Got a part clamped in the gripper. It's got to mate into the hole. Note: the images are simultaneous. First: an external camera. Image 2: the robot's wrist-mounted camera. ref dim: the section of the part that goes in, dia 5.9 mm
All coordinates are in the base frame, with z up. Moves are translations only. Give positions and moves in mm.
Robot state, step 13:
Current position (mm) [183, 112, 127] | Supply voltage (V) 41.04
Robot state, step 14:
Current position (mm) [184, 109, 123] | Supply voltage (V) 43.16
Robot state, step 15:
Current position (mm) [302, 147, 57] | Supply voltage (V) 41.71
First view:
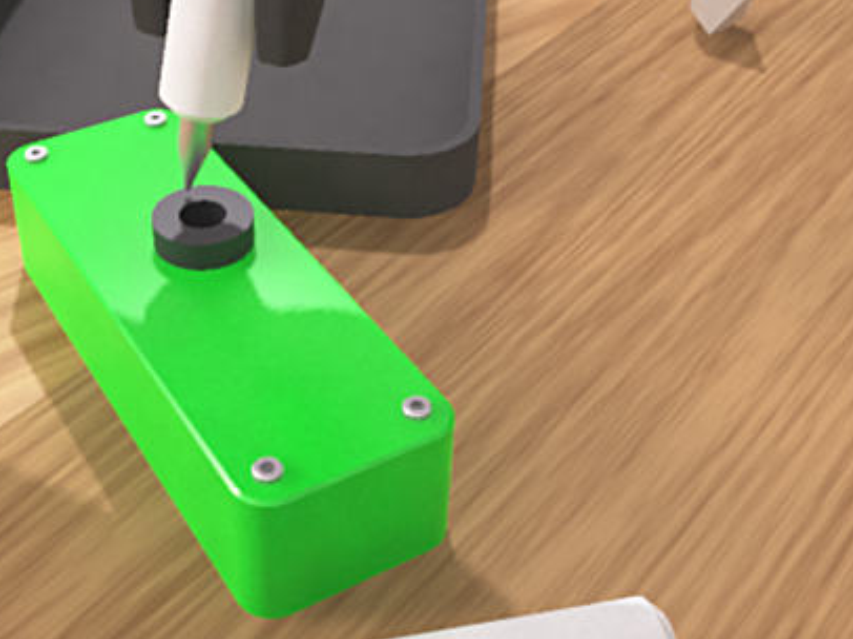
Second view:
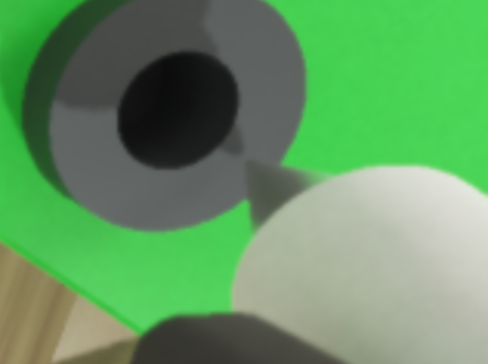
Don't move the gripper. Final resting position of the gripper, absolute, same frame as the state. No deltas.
[302, 147, 57]

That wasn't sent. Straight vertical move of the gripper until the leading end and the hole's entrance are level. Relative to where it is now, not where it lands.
[0, 0, -1]

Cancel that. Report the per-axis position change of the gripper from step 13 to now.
[119, 35, -70]
